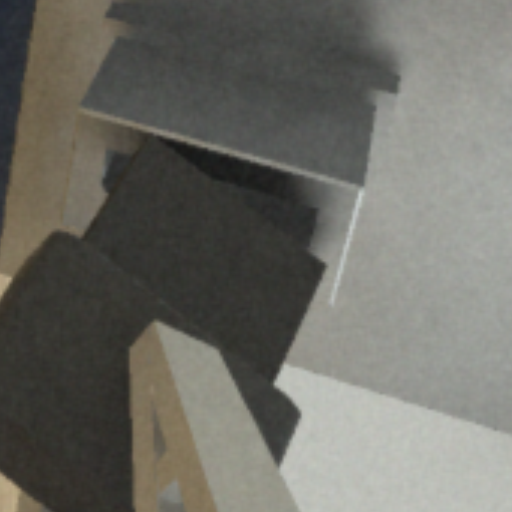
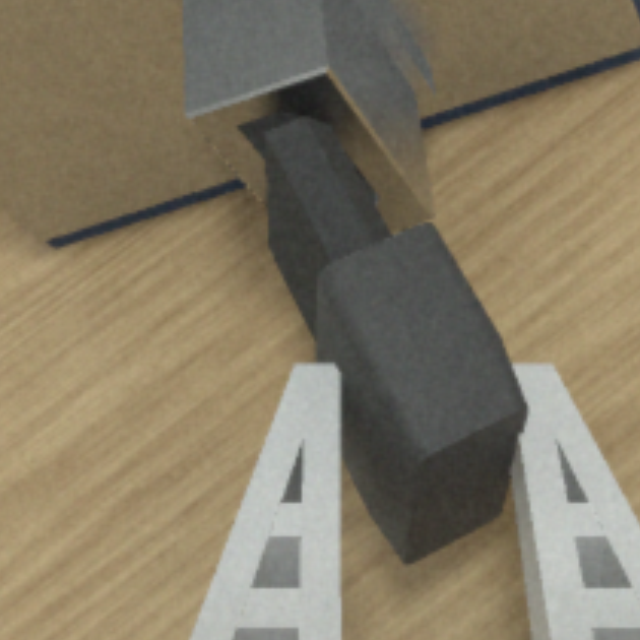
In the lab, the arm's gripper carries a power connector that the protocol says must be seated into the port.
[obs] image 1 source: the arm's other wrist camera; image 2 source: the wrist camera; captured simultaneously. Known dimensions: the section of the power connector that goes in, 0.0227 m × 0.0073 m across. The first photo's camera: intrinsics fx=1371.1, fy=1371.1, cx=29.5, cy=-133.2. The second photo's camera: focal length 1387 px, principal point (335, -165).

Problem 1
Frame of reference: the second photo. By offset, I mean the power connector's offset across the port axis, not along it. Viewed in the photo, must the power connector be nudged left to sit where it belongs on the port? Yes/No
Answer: No

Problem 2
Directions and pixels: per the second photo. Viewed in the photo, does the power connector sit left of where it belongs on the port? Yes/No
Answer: Yes

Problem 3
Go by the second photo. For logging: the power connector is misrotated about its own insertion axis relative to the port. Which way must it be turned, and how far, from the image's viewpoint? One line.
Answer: counterclockwise 23 degrees

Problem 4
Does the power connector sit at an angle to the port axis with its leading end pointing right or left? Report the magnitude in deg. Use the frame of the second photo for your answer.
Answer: 21° left

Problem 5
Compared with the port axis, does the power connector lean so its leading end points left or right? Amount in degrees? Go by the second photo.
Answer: 21° left

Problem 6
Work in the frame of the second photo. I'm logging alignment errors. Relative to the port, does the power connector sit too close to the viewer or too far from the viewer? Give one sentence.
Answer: It sits too close to the viewer.

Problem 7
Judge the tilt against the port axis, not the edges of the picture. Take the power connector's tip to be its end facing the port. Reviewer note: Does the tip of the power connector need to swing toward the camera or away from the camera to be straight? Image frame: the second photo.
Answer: The tip needs to swing 3° away from the camera.

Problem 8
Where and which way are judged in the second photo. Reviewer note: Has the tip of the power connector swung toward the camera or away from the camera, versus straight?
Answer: The tip has swung 3° toward the camera.

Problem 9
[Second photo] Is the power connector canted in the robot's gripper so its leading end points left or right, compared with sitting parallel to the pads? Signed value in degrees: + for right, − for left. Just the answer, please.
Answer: -26
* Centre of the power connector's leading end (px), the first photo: (224, 211)
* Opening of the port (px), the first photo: (204, 208)
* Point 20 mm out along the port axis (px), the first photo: (165, 325)
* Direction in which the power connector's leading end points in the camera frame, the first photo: [0.49, -0.56, 0.67]
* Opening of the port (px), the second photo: (317, 171)
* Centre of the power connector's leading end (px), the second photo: (297, 178)
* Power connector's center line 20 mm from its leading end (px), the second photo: (384, 342)
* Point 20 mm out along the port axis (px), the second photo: (334, 347)
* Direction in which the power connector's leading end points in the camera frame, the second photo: [-0.44, -0.64, 0.64]
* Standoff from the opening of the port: 1.7 mm
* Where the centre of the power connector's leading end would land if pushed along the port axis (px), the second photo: (296, 165)
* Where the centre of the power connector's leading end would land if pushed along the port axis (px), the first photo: (226, 202)
